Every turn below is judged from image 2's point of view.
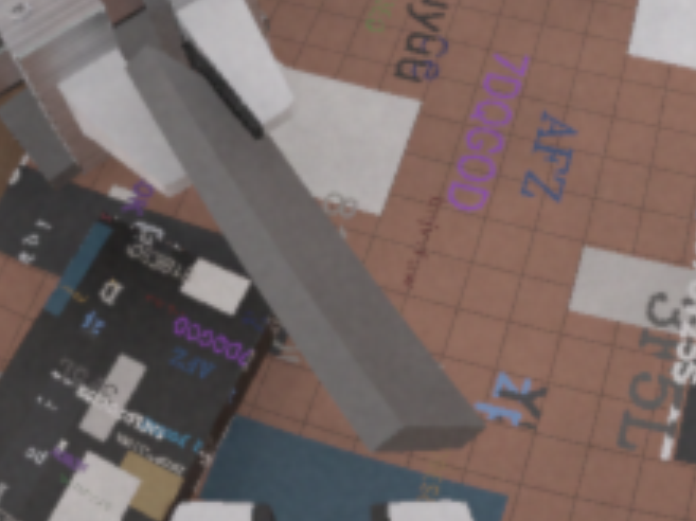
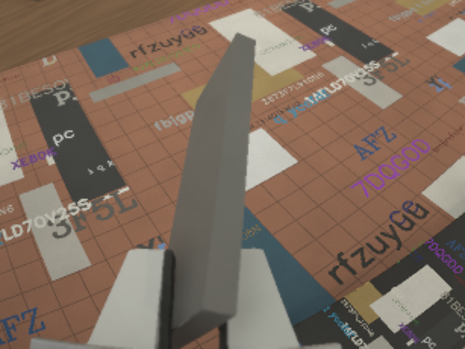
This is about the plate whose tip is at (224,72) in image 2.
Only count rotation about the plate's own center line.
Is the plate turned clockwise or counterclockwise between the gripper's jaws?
clockwise
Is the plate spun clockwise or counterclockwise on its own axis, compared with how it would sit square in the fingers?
clockwise
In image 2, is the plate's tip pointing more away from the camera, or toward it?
away
